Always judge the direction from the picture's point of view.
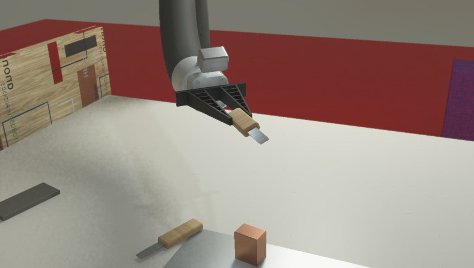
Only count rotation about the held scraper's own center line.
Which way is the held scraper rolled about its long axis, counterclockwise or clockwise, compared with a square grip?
counterclockwise
